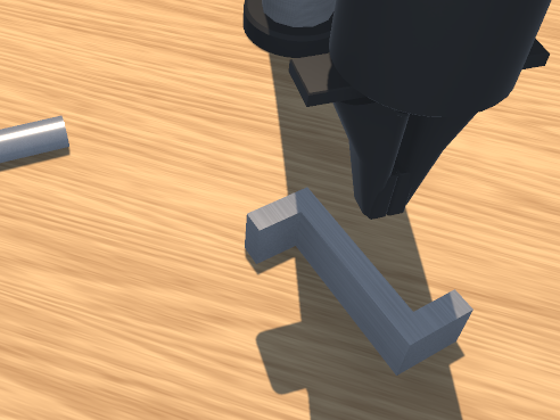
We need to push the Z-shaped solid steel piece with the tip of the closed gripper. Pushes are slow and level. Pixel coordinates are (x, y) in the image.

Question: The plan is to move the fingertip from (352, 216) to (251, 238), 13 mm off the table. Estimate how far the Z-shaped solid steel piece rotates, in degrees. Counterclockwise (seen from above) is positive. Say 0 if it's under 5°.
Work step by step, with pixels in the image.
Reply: In the image, it goes mostly left.
The center of mass is at (349, 275). Projected to the push's height, it's at (348, 279).
The push's line passes above the center of mass.
Pushing left, above the center of mass, turns it counterclockwise.
Answer: 34
